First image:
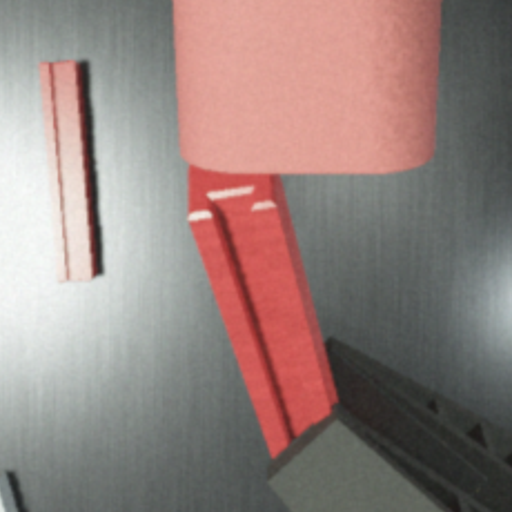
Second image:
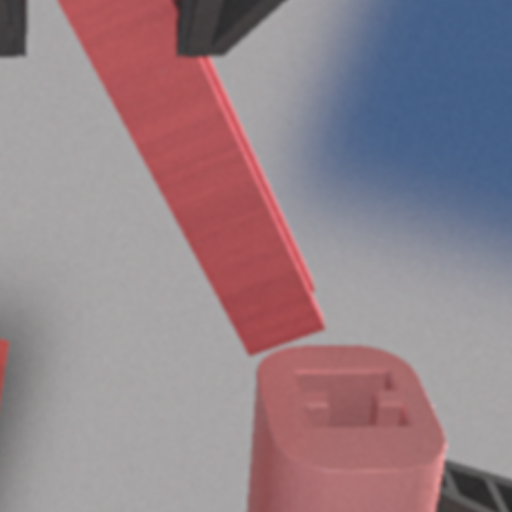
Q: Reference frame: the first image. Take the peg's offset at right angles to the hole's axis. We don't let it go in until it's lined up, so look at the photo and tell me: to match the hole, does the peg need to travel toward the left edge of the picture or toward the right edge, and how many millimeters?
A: Toward the right edge, 8.0 mm
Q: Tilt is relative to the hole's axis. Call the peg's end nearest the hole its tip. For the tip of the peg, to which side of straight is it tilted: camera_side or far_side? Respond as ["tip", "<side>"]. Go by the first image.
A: ["tip", "camera_side"]
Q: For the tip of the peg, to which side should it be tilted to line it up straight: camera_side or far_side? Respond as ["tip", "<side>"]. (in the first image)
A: ["tip", "far_side"]
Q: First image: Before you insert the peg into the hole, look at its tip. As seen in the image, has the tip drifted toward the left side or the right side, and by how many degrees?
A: The left side, 10.3 degrees
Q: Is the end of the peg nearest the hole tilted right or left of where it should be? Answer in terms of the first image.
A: left
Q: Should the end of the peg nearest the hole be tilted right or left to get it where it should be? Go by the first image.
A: right
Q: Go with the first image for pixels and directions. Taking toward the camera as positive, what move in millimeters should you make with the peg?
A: 9.0 mm
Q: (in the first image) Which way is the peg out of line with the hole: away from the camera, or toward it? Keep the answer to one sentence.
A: It is out of line away from the camera.
